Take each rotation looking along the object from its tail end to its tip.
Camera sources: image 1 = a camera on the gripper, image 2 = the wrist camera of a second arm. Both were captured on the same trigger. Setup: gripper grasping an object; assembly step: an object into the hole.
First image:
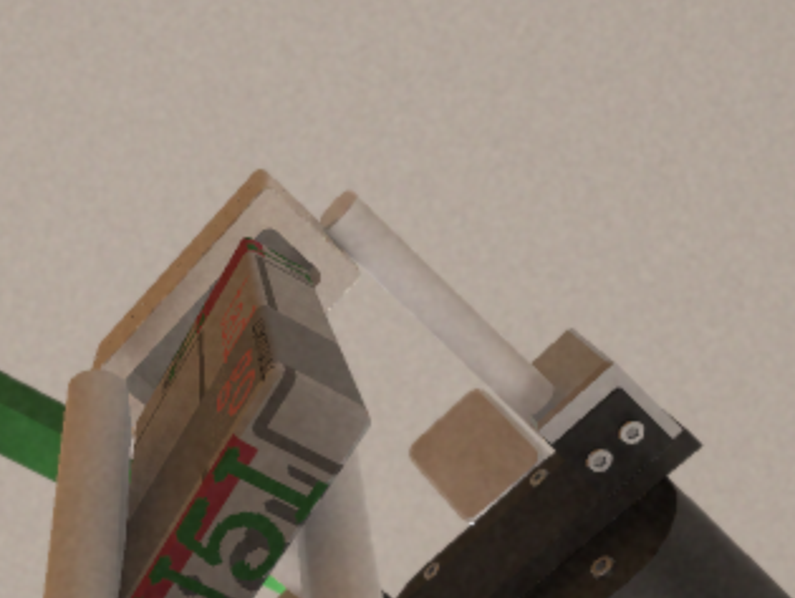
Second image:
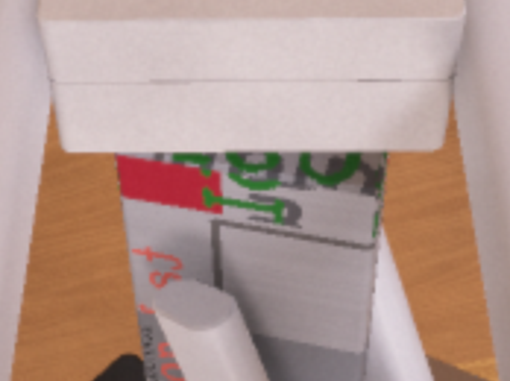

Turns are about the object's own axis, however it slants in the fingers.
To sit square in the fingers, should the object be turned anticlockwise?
yes

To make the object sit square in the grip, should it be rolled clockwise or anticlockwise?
anticlockwise
